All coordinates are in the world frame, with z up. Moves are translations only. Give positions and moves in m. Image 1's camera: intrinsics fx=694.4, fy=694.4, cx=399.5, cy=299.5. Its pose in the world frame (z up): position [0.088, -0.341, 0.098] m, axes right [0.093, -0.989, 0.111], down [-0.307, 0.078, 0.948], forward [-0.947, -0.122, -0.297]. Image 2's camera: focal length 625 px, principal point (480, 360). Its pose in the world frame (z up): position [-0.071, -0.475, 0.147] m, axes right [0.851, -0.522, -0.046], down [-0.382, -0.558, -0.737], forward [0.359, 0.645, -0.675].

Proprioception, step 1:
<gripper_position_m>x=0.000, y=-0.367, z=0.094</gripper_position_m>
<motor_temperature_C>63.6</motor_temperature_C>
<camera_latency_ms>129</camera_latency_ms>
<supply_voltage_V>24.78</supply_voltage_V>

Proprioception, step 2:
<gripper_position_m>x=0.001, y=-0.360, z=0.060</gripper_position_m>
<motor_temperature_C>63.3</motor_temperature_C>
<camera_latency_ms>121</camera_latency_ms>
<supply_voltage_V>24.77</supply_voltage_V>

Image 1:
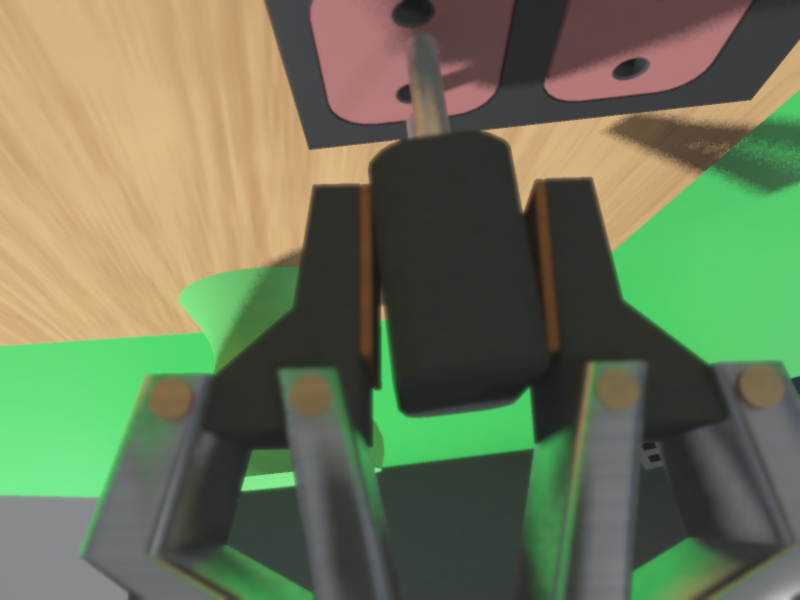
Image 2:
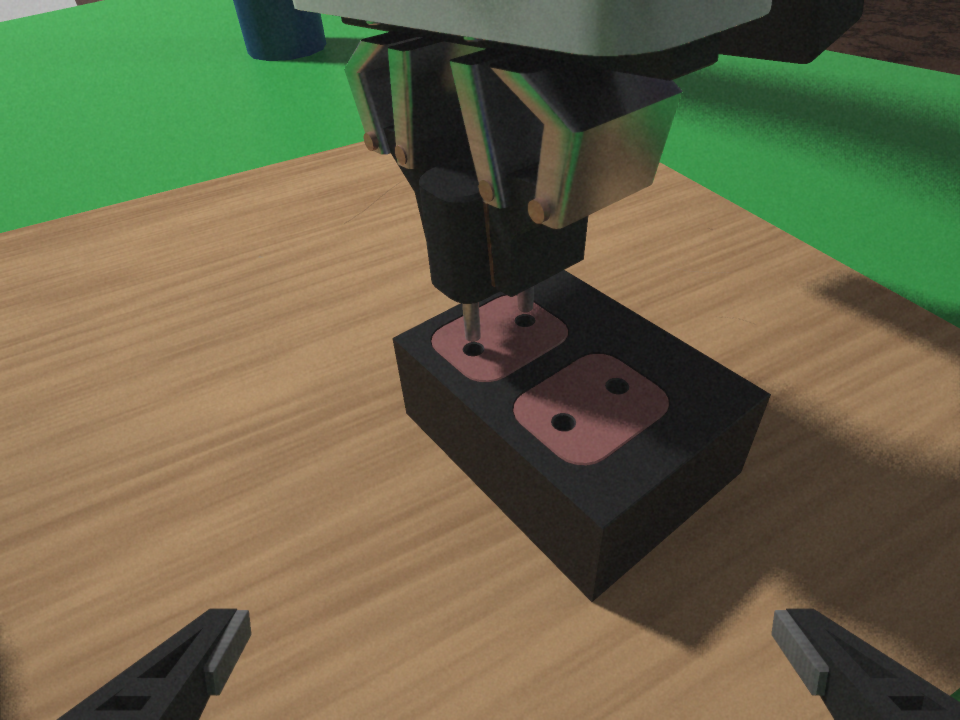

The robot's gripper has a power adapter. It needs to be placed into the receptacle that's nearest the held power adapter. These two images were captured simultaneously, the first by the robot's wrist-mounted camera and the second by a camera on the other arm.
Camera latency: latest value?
121 ms
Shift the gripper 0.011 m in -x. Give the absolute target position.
x=-0.010, y=-0.360, z=0.060
